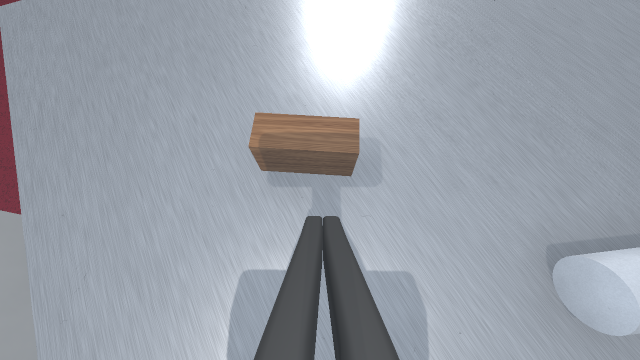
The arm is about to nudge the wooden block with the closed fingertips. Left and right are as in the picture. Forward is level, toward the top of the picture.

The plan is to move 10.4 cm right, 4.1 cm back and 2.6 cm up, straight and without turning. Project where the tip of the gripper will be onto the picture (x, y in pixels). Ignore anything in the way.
[562, 314]

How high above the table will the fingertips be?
4.9 cm

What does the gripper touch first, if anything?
Nothing

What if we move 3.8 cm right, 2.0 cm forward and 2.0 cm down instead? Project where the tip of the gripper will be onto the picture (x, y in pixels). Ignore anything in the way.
[375, 206]
